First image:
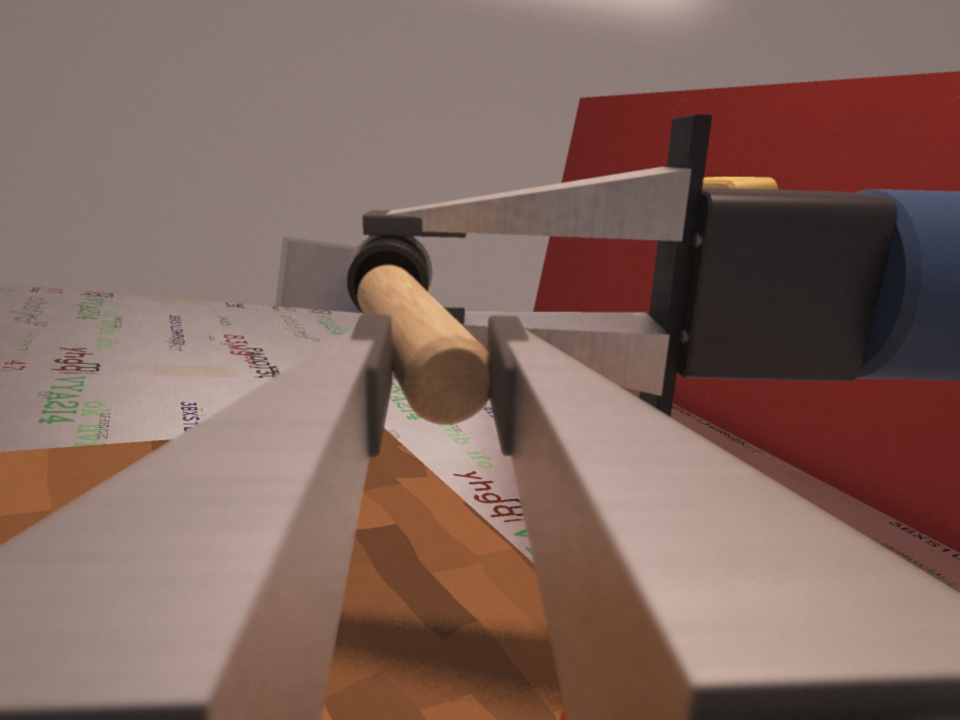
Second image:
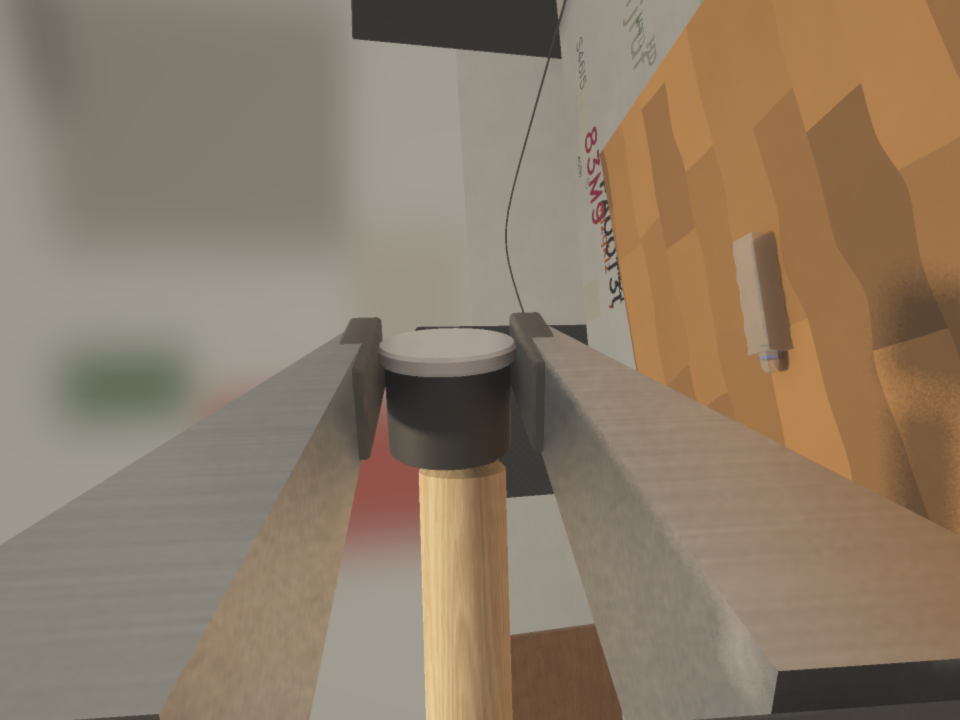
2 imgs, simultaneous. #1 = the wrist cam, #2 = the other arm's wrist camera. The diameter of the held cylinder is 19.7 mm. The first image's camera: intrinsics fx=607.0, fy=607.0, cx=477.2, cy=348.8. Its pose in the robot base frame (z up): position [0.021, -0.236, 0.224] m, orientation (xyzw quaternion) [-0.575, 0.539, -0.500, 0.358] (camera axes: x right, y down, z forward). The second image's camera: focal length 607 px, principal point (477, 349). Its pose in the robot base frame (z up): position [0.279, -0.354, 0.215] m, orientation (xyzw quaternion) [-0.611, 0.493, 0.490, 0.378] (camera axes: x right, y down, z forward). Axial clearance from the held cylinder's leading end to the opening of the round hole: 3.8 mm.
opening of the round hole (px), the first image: (387, 283)
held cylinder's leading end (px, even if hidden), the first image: (386, 293)
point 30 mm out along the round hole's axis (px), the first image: (380, 305)
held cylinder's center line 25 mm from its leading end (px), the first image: (400, 311)
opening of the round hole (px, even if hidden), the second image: (450, 445)
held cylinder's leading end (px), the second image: (462, 460)
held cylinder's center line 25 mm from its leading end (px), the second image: (465, 569)
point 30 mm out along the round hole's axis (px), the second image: (454, 563)
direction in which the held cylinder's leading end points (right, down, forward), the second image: [-0.03, -1.00, -0.01]
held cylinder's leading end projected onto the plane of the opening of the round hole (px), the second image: (461, 444)
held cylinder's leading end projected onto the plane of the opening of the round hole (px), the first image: (387, 291)
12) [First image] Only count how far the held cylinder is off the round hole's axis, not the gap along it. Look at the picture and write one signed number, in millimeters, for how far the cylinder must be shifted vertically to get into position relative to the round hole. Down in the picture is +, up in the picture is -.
-2.6 mm
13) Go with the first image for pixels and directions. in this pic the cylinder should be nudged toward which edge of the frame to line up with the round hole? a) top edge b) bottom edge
a
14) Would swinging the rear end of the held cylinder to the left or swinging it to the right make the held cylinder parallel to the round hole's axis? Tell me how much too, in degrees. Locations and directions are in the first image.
left, 12.8°
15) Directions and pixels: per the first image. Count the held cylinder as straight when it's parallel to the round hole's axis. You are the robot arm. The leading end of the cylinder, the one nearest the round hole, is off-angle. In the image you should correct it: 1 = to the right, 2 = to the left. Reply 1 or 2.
1
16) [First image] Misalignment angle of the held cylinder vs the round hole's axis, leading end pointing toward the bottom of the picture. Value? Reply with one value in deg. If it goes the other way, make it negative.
0.0
